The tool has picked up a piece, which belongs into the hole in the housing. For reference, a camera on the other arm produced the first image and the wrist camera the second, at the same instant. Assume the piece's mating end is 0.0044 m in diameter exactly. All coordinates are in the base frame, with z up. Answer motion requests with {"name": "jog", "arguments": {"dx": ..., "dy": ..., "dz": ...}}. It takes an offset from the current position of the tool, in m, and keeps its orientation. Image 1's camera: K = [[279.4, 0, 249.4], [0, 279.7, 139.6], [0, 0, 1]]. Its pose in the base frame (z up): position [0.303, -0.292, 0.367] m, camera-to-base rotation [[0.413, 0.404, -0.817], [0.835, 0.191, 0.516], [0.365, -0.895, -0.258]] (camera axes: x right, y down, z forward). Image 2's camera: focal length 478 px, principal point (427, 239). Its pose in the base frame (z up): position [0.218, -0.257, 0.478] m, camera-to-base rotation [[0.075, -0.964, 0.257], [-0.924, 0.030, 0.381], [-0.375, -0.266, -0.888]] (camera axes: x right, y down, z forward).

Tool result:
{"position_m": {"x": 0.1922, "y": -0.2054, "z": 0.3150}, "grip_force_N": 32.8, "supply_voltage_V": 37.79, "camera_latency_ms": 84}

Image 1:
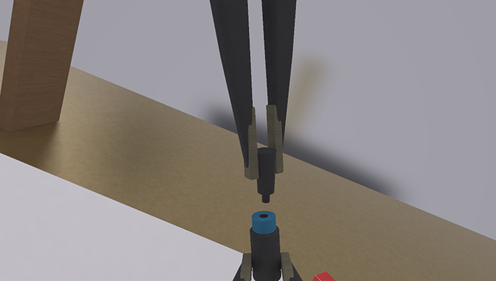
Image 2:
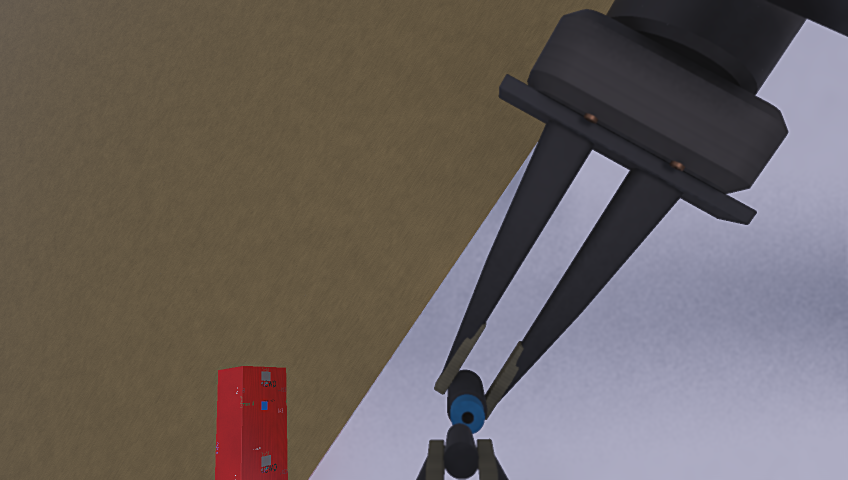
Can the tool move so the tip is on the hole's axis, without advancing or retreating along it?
{"name": "jog", "arguments": {"dx": 0.0025, "dy": -0.0031, "dz": -0.0004}}
